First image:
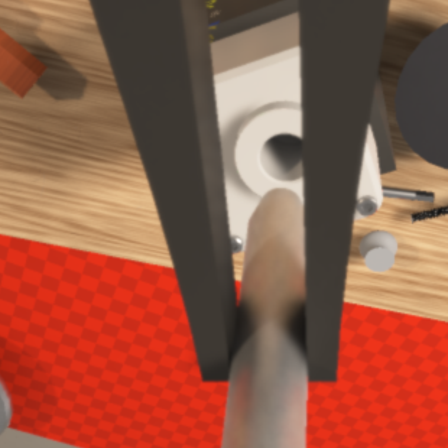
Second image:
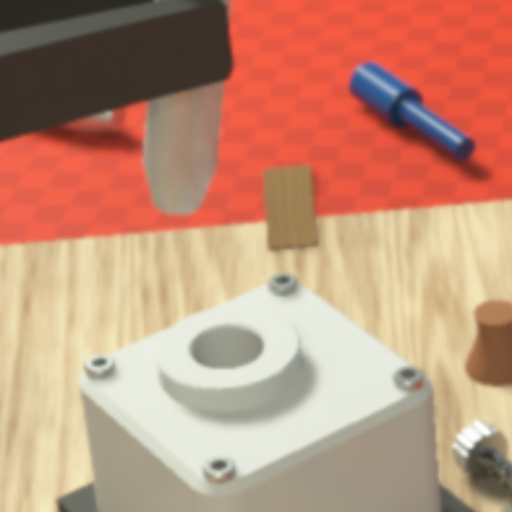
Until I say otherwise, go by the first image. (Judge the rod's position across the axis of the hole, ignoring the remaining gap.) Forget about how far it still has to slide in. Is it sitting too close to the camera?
Yes
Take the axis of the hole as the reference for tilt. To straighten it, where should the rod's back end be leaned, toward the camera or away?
It should be leaned toward the camera.
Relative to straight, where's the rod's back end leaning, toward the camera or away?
It's leaning away from the camera.
